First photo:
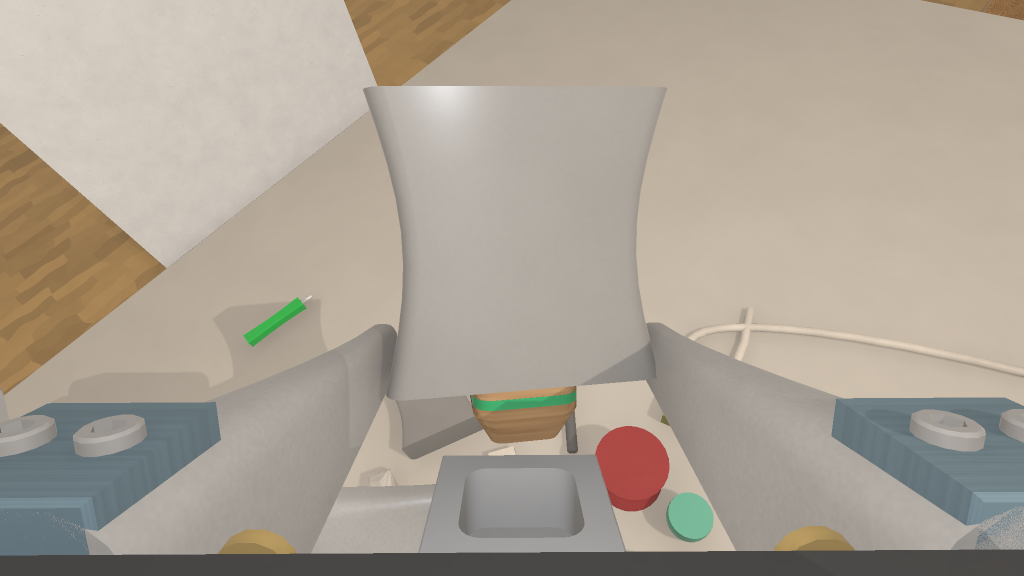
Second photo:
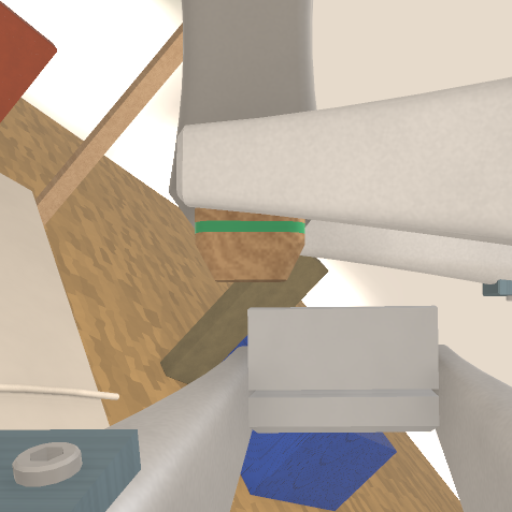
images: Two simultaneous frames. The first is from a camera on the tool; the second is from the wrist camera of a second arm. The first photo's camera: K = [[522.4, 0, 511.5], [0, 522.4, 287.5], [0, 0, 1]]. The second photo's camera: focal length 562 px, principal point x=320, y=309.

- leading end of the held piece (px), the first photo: x=520, y=426
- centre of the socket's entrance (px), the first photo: x=520, y=499
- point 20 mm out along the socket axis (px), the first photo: x=520, y=404
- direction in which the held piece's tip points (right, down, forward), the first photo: [0.03, 0.98, 0.19]
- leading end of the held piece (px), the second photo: x=251, y=281
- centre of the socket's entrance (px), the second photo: x=341, y=307
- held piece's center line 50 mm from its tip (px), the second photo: x=248, y=54
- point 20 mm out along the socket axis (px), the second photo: x=340, y=216
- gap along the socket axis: 6.1 mm
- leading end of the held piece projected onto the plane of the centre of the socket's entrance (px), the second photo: x=251, y=308
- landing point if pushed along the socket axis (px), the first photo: x=520, y=450

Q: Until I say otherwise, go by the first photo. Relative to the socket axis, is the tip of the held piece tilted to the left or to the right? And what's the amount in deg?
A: right, 1°

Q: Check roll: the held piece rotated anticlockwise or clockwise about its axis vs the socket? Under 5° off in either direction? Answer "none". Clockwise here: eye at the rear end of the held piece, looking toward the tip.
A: anticlockwise

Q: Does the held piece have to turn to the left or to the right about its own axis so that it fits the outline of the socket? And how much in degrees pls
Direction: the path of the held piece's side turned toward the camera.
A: left, 9°

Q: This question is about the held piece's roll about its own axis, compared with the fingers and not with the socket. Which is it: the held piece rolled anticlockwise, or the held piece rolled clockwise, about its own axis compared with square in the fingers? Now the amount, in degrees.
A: anticlockwise, 9°

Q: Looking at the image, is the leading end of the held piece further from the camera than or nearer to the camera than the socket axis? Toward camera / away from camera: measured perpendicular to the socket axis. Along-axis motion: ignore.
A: further

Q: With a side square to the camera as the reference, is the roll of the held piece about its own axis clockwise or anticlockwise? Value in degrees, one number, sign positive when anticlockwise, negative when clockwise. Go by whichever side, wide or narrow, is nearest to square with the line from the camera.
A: 9
